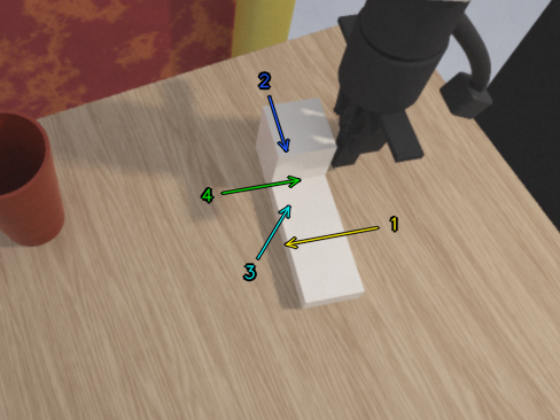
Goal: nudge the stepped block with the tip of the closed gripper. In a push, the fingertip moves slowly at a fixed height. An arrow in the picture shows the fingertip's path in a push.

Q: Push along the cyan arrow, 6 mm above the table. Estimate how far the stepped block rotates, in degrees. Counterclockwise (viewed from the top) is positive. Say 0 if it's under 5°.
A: 14
